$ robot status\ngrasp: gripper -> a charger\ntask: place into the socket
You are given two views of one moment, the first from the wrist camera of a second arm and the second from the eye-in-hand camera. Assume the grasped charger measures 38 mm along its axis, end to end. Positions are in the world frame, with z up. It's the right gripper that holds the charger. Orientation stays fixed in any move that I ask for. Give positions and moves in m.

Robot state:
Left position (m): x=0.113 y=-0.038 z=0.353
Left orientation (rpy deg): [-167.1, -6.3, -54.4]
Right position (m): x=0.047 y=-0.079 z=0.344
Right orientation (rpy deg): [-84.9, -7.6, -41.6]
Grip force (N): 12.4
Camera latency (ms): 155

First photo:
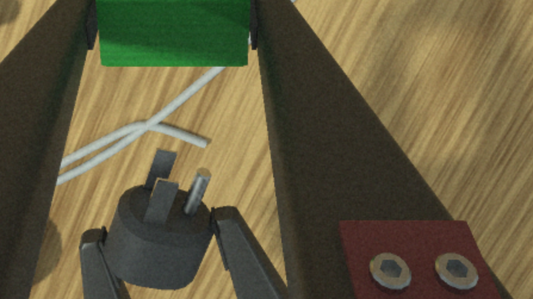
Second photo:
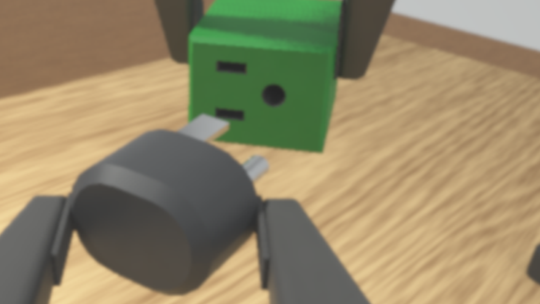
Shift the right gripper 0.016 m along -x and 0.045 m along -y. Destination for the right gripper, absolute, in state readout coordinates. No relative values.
x=0.031 y=-0.124 z=0.344
